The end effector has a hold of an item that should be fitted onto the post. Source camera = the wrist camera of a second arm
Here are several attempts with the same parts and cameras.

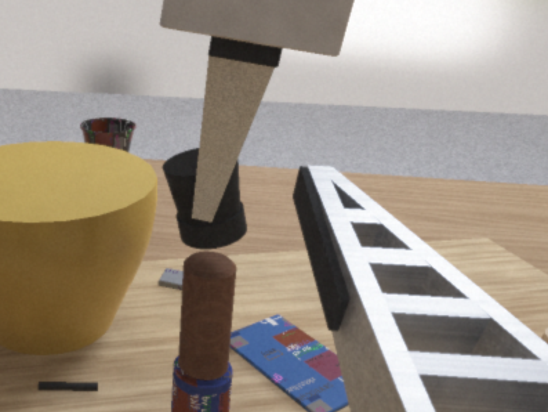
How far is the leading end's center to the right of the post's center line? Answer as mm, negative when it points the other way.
0.7

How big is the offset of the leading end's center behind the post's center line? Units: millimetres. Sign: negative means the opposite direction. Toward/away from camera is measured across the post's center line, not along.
0.0

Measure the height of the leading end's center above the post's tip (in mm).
13.1 mm

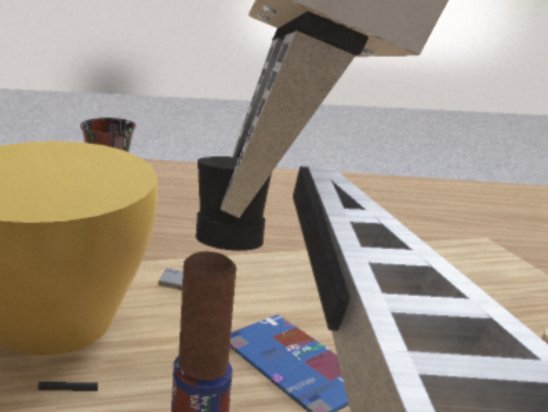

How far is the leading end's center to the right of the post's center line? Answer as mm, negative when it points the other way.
6.9

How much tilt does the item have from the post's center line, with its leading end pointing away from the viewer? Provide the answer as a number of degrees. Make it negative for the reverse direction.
-9

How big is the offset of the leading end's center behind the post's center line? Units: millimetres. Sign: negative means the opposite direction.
-0.2

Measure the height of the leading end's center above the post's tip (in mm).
10.5 mm

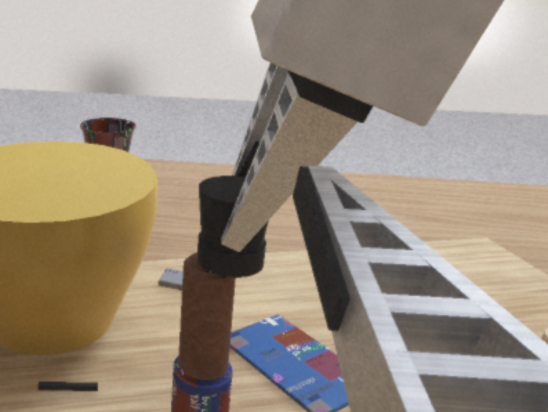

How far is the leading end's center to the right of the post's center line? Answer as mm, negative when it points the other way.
7.9

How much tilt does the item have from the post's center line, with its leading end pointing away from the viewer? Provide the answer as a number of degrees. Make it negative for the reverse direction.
-1

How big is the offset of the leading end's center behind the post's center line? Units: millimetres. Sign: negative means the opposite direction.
-0.2

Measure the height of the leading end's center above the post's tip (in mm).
1.2 mm

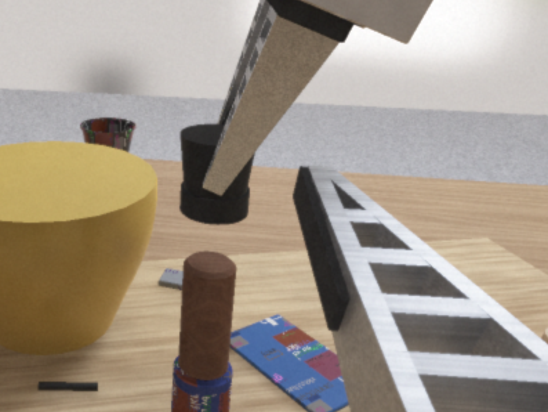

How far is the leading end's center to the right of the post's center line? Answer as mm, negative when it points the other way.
0.0

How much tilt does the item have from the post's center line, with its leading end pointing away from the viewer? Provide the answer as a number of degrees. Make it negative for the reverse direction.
0

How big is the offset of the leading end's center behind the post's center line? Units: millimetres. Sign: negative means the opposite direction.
0.0

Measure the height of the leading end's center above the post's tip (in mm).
22.6 mm

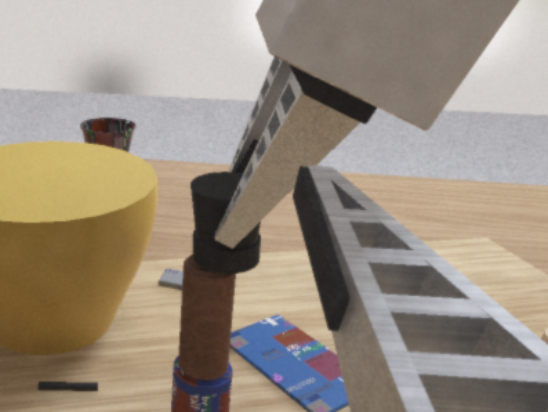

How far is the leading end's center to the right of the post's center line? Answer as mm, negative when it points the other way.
6.1

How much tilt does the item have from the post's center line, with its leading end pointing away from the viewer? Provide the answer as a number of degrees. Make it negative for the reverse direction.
1

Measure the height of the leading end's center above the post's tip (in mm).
2.6 mm

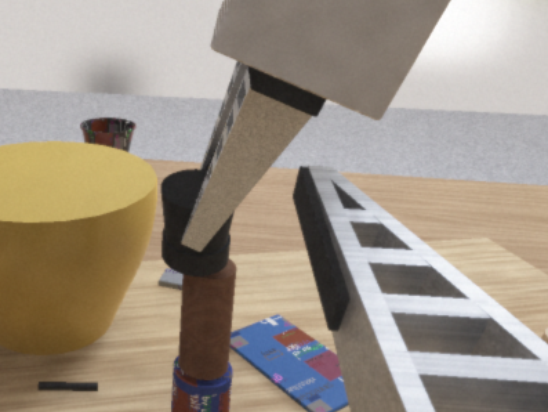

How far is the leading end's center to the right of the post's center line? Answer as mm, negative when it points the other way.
-6.2

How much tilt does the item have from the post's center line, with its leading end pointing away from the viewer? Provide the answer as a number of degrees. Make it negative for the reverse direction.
10

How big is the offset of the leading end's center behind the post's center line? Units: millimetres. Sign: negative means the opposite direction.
-3.9

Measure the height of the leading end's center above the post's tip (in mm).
4.3 mm

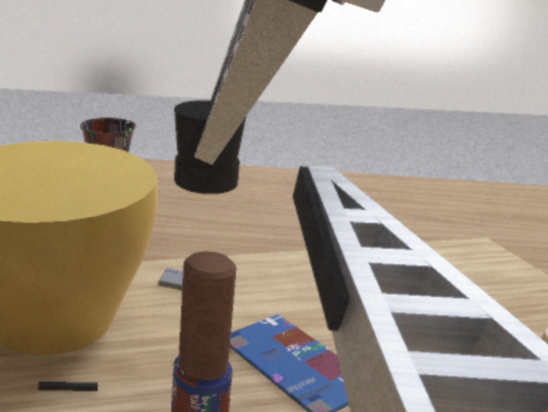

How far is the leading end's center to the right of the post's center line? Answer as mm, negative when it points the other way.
-3.9

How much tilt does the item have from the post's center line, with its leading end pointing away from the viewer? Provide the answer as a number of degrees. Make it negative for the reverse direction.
2

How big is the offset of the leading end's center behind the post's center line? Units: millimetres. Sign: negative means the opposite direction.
17.7

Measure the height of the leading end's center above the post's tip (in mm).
27.8 mm
